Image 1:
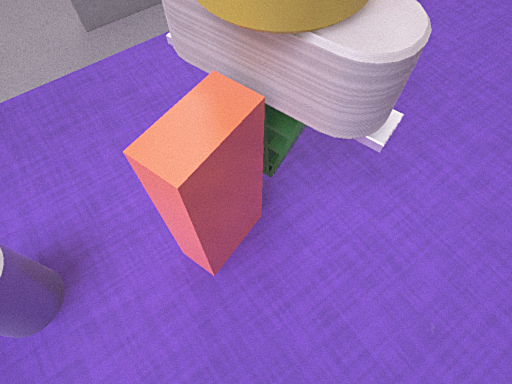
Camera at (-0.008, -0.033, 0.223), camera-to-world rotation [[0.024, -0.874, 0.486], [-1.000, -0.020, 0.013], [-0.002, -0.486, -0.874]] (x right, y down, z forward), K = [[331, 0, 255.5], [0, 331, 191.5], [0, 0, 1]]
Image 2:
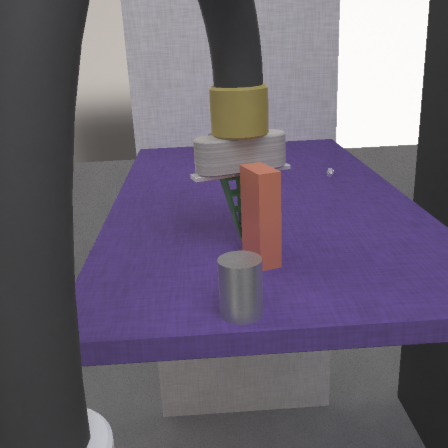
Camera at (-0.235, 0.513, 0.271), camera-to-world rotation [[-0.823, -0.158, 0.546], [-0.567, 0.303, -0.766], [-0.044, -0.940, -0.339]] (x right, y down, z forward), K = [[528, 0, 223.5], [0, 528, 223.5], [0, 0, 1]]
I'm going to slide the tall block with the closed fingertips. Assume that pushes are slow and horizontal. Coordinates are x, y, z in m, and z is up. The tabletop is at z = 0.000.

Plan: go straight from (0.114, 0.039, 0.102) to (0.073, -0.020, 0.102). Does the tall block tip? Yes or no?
Yes

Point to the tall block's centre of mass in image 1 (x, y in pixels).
(214, 194)
